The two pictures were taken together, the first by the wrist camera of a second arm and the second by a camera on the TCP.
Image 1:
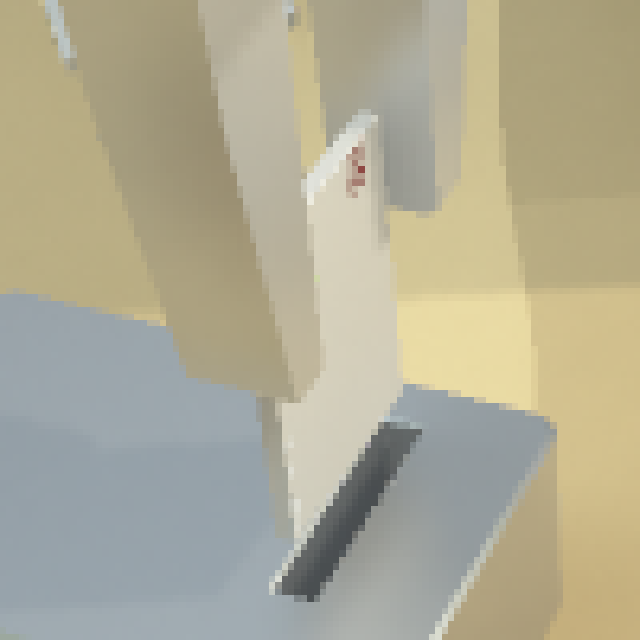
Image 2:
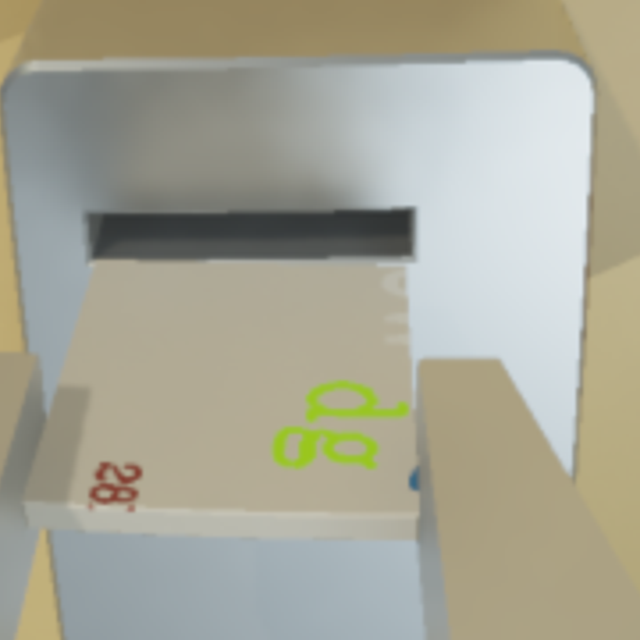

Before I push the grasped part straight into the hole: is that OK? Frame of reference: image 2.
Yes. It's lined up and straight, so push it straight in.

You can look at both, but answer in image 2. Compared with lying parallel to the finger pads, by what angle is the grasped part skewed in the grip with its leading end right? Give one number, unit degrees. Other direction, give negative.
1
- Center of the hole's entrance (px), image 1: (349, 505)
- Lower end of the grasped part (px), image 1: (341, 463)
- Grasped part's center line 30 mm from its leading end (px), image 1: (312, 203)
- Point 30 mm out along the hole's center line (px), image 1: (318, 259)
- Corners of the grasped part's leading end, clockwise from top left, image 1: (384, 388), (403, 393), (296, 543), (276, 538)
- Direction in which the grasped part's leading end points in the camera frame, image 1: [0.03, 0.64, 0.76]
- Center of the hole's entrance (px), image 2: (250, 238)
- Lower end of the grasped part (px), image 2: (250, 274)
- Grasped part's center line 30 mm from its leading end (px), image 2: (221, 506)
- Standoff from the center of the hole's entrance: 5.7 mm
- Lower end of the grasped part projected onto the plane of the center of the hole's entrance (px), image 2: (253, 240)
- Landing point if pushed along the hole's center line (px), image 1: (346, 506)
